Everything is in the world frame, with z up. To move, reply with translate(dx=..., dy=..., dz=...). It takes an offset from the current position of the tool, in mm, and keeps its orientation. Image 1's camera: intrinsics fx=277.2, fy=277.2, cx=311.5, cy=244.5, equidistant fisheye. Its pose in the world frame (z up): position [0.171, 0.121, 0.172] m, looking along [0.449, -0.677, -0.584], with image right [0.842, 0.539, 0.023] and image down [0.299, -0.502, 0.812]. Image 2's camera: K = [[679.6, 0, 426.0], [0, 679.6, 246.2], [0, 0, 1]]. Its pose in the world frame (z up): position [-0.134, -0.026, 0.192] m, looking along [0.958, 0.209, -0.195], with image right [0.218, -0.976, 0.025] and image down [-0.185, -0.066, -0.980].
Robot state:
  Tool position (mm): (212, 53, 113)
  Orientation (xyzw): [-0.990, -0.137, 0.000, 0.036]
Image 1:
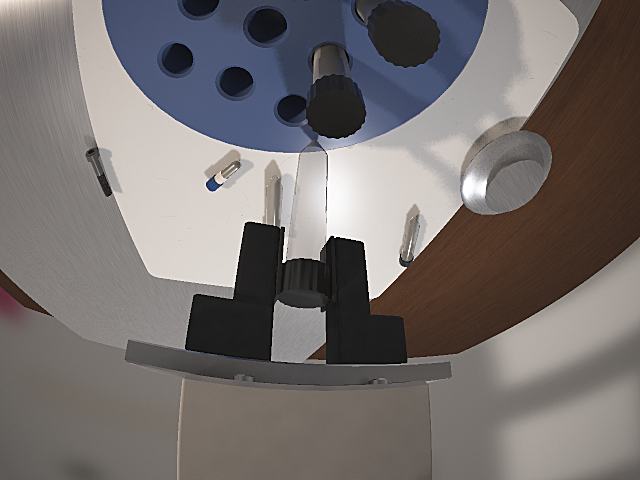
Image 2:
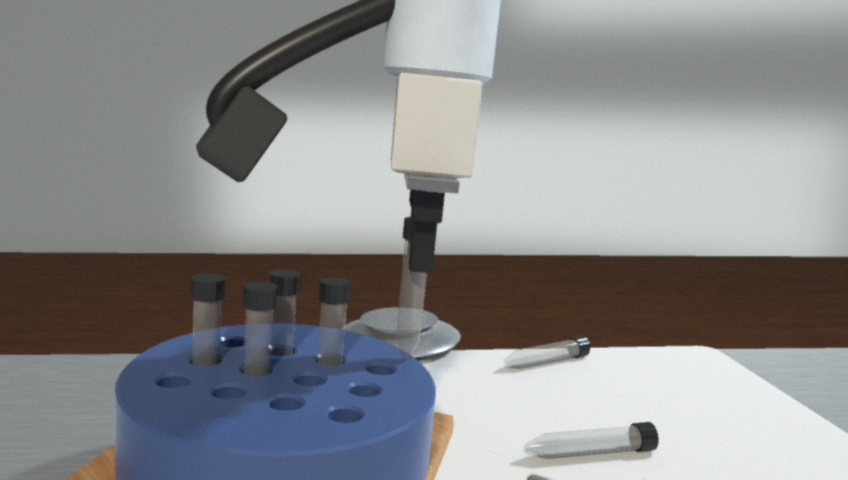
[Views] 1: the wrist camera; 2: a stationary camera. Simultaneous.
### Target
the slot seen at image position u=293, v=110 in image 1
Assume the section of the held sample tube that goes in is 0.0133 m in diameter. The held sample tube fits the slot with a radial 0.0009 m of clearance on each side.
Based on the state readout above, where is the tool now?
(212, 53, 113)
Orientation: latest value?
[-0.990, -0.137, 0.000, 0.036]
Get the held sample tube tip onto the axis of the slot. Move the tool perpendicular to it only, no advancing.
translate(dx=-17, dy=9, dz=1)
